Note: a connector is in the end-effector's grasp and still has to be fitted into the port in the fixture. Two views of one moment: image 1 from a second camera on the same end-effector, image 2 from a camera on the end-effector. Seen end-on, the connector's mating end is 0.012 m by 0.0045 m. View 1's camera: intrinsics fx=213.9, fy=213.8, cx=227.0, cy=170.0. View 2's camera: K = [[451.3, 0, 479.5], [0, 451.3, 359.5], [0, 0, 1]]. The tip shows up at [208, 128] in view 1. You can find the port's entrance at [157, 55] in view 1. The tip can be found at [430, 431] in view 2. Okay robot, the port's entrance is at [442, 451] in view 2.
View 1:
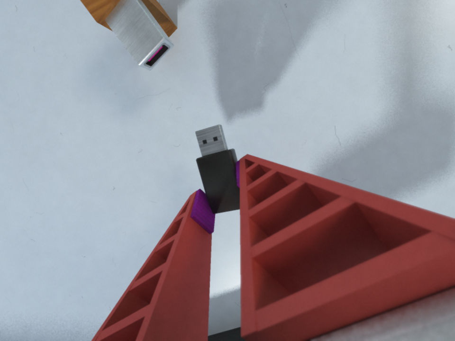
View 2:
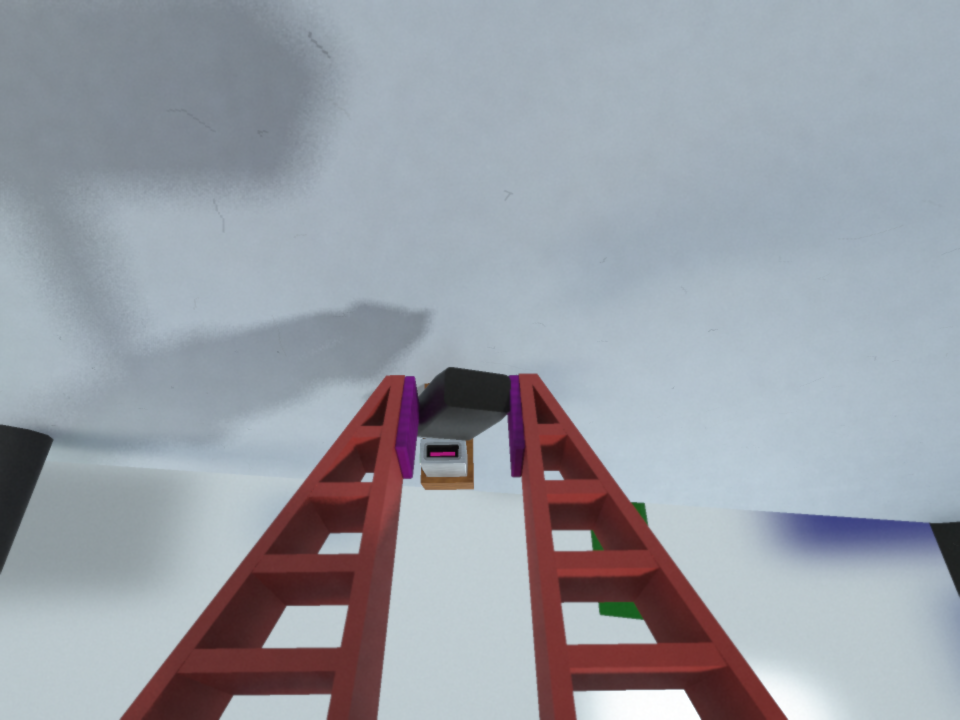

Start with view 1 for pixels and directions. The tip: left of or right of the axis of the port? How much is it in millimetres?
Left, 1 mm

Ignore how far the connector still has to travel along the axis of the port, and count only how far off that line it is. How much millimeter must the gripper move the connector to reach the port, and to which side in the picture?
1 mm to the right

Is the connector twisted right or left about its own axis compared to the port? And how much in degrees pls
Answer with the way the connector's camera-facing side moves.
0 degrees
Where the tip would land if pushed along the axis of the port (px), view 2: [441, 462]
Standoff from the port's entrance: 42 mm
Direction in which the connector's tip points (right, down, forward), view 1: [-0.26, -0.96, -0.12]

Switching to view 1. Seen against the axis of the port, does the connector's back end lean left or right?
Left

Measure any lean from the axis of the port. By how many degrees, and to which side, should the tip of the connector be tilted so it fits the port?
22° to the left

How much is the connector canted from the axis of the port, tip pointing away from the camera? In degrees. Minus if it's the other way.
-4

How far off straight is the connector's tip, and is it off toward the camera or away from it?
4°, toward the camera

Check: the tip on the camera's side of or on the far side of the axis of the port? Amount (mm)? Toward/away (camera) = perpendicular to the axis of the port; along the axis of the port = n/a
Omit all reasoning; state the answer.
Camera's side, 4 mm

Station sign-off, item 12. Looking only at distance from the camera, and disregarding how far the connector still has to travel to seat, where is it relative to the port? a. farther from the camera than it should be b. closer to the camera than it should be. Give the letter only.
b
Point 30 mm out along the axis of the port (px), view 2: [435, 429]
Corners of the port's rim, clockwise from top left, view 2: [426, 445], [458, 444], [458, 457], [426, 457]
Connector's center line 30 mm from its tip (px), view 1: [225, 189]
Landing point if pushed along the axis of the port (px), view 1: [152, 52]
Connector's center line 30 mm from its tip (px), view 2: [464, 401]

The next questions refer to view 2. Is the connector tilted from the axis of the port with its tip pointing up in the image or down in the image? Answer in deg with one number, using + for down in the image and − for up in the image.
-1
